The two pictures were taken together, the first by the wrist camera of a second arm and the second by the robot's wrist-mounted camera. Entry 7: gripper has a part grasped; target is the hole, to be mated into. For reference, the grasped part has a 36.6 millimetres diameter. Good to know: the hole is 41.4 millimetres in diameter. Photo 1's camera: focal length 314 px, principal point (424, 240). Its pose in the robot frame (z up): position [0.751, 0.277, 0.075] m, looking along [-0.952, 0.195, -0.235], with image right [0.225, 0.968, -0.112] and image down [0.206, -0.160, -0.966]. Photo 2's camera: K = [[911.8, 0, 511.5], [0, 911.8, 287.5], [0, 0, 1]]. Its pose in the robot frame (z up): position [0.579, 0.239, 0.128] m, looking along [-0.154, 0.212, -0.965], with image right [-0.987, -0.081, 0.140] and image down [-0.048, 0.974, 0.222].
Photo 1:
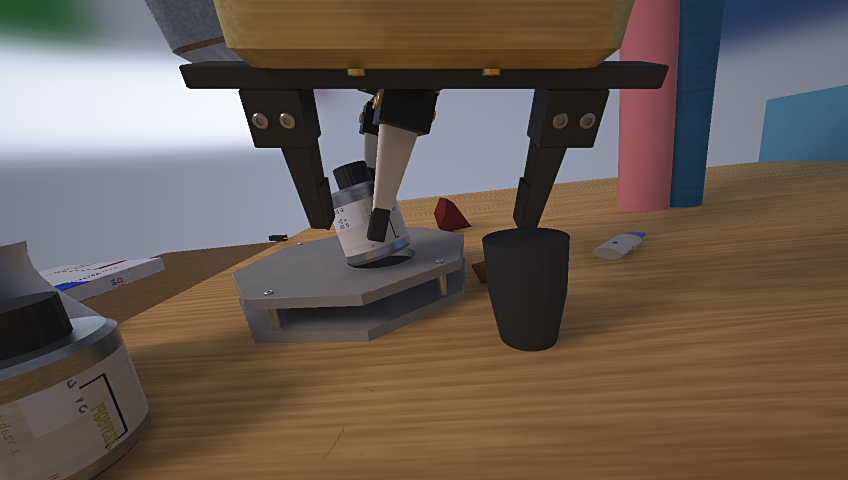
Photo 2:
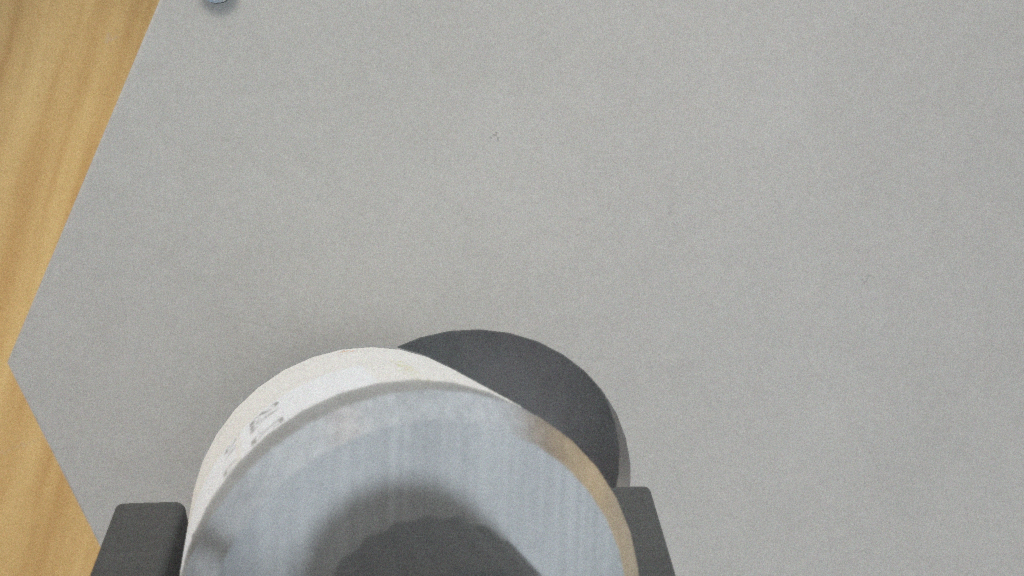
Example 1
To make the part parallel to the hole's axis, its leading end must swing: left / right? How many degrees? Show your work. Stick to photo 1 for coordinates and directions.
Leading end at (381, 254)
50 mm back along its center line: (349, 168)
If it were straight, that would be at (367, 163)
The difference has a component of 18.5 px left
At about 1.91 px/mm, that's 18.5 / 1.91 = 9.7 mm
Its tail end leans asin(9.7 / 50) = 11° that way, so its leading end points right
Answer: Left, 11°

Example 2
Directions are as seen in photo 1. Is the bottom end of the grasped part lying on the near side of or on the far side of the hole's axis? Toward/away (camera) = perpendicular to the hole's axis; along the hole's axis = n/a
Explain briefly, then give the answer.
Photo 1: leading end at (381, 254), hole at (381, 256)
Photo 2: leading end at (359, 499), hole at (468, 489)
Let g be the gap along the axis, d the offset away from photo 1's camera, and s the offset to the right in photo 1
s ≈ -0.3 mm
In photo 1 it looks 1.4 mm out along the axis: 0.96 g + 0.27 d = 1.4
In photo 2 it looks -12.6 mm across the axis (right is positive): 0.95 d - 0.32 s = -12.6
Solving: g = 5.2 mm, d = -13.4 mm
Answer: Near side

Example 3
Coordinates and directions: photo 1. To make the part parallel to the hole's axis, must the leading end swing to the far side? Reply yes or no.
Yes

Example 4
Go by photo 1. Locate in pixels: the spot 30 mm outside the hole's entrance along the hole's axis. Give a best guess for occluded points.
(374, 207)

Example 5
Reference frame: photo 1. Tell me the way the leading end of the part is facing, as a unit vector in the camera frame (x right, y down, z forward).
[0.32, 0.94, 0.13]

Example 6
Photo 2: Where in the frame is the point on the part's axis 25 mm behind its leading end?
(396, 572)

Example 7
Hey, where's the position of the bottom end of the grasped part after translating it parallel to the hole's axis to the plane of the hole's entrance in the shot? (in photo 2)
(360, 480)

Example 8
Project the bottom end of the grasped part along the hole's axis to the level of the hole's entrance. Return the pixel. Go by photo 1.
(382, 263)

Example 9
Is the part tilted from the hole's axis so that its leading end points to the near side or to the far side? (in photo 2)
Far side

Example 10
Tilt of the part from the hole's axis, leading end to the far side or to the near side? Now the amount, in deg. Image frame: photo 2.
Far side, 10°
